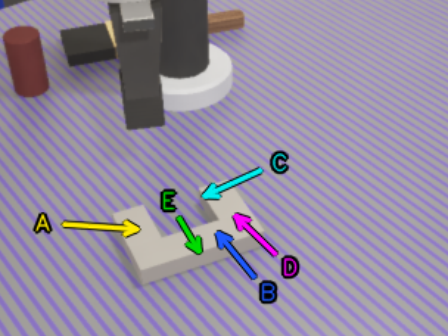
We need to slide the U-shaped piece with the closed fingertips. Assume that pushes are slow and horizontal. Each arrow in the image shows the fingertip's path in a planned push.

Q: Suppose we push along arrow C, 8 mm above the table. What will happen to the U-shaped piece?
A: It slides, and turns counterclockwise by about 15° (seen from above).

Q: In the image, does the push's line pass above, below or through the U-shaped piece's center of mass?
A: Above it

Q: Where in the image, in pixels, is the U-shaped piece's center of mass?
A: (190, 233)

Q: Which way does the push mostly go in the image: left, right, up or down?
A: left

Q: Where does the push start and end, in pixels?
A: From (260, 170) to (205, 195)
